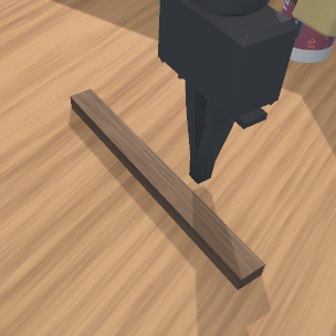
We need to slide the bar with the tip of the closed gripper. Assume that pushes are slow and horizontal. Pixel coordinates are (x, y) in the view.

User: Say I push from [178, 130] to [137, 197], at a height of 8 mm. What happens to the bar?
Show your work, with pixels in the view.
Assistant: In the view, it goes mostly down.
The center of mass is at [151, 172].
The push's line passes through the center of mass.
Pushing down, through the center of mass, slides it with almost no turn.
Answer: It slides along with almost no turn.
